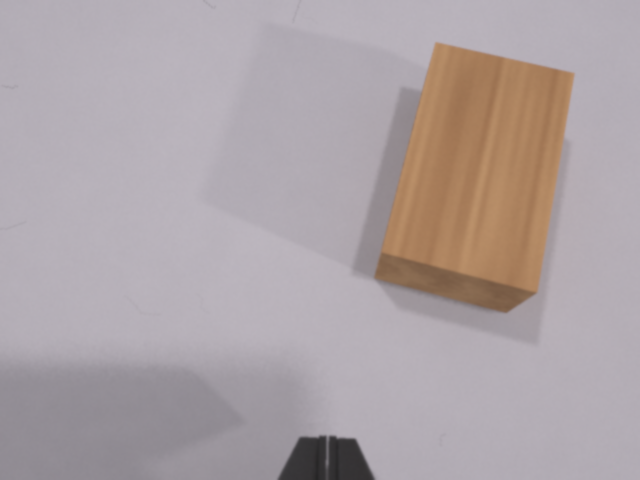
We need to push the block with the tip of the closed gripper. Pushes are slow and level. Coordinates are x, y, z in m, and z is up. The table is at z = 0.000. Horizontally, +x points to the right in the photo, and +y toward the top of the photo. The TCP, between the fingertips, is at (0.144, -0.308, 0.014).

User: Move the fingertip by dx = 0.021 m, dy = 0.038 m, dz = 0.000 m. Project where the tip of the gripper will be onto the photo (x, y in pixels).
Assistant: (433, 249)

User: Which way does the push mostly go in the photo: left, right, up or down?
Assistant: up

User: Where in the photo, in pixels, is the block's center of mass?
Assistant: (471, 178)

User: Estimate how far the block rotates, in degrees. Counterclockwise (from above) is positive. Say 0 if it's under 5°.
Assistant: 0

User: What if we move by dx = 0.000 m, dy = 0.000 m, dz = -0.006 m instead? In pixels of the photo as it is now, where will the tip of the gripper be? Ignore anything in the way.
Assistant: (327, 450)

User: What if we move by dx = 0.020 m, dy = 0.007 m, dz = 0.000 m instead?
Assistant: (437, 410)

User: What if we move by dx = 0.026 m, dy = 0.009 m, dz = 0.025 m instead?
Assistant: (508, 390)

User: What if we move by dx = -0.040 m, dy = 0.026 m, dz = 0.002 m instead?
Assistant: (117, 310)
